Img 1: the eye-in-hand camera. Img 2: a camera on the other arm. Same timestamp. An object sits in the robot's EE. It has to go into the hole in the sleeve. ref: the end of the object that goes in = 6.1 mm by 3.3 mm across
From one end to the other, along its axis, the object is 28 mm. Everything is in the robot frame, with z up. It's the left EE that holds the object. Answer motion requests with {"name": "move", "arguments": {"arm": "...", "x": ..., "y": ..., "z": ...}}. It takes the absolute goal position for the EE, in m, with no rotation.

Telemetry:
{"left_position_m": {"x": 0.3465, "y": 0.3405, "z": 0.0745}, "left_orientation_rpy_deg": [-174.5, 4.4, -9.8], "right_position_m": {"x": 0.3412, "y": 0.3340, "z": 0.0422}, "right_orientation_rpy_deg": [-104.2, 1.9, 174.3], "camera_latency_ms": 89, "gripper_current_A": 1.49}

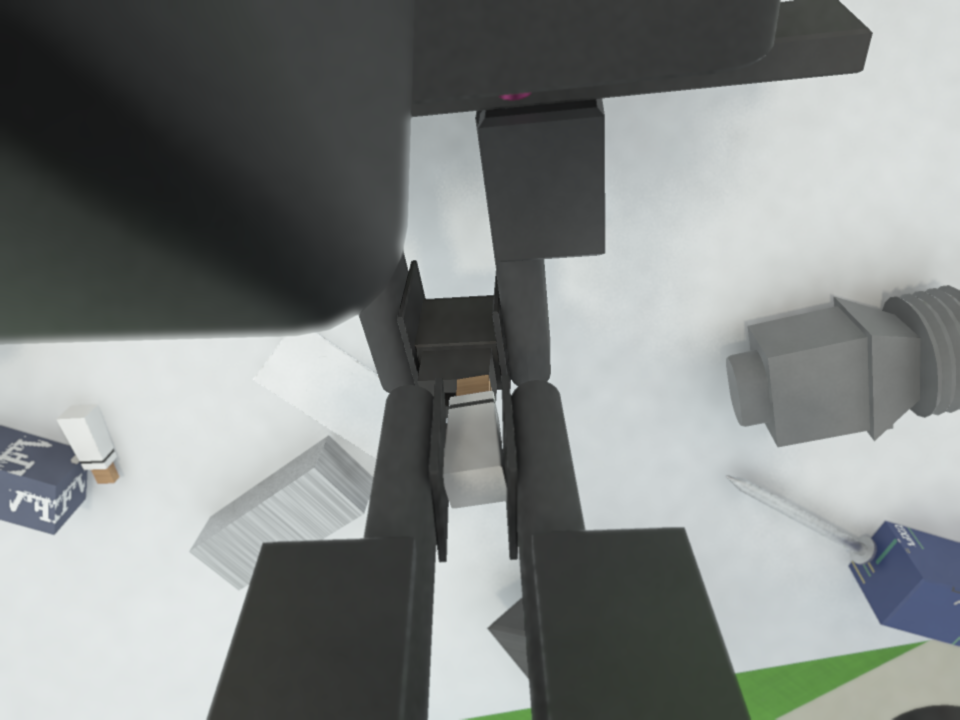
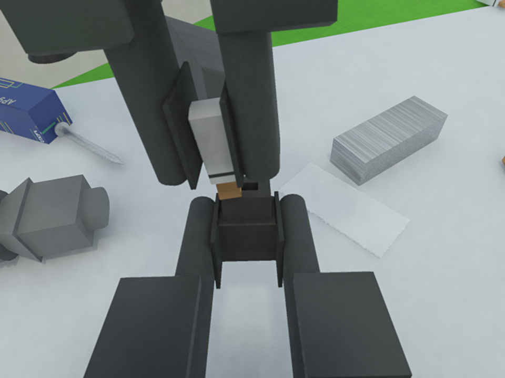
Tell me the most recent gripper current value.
1.49 A
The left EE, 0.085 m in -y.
{"name": "move", "arguments": {"arm": "left", "x": 0.3465, "y": 0.2555, "z": 0.0745}}
